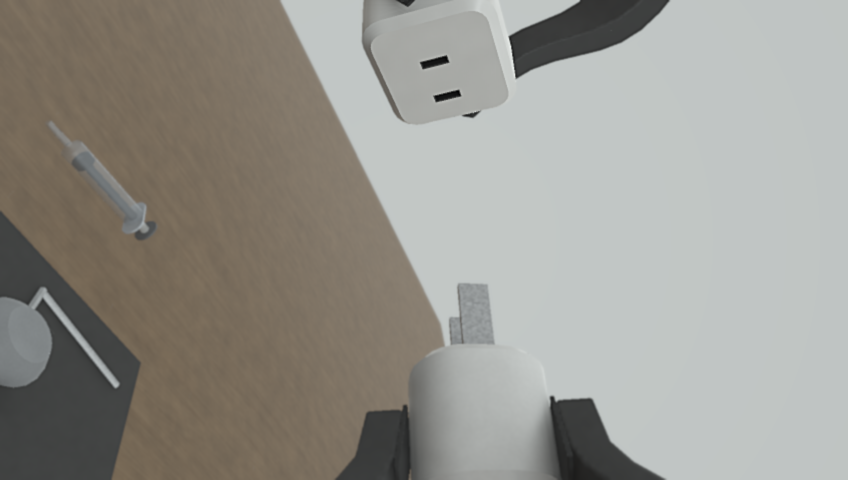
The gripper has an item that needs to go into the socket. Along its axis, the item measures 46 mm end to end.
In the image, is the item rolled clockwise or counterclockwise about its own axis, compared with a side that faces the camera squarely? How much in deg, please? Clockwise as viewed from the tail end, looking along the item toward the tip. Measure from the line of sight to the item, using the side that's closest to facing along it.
12.4 deg clockwise
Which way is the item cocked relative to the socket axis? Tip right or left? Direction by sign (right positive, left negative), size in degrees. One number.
-1.2
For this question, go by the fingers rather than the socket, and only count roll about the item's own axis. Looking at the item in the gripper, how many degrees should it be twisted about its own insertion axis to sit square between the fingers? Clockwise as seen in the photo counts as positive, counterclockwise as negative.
-11.8°
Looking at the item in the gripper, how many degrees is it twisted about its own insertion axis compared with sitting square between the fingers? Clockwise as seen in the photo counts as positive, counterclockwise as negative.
11.8°
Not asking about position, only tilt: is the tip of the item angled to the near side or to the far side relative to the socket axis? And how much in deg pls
4.1 deg to the far side
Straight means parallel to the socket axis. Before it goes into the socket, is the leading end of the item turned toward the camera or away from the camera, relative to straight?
away
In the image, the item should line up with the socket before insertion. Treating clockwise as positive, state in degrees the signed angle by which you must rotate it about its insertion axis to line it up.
-23.8°
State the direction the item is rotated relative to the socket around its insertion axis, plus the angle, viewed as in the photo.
clockwise, 23.8°
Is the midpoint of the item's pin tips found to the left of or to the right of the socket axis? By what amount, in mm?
3 mm right
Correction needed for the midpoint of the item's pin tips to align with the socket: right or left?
left
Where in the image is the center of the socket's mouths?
(441, 79)
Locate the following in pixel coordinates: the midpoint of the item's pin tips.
(467, 301)
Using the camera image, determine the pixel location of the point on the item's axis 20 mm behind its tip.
(475, 383)
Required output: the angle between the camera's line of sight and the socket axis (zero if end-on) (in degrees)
42.0
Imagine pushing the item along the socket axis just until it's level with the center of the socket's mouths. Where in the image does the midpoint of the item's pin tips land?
(452, 81)
